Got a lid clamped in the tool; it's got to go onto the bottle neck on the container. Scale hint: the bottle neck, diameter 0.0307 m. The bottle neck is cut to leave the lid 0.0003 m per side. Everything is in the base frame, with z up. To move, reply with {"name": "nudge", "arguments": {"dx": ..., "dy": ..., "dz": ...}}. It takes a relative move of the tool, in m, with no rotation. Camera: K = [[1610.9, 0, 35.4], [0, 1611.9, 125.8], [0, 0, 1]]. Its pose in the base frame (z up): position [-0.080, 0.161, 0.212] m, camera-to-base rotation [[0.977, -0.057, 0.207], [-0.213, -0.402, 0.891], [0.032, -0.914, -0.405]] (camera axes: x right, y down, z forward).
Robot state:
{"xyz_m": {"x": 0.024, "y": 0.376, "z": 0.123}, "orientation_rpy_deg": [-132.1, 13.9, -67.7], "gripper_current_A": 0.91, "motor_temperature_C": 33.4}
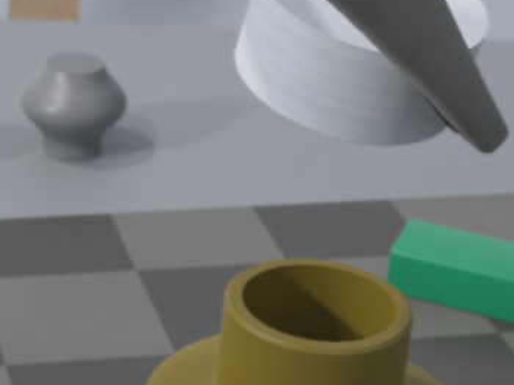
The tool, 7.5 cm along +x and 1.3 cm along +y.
{"name": "nudge", "arguments": {"dx": 0.075, "dy": 0.013, "dz": 0.000}}
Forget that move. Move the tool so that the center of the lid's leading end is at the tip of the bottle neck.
{"name": "nudge", "arguments": {"dx": 0.001, "dy": 0.001, "dz": -0.040}}
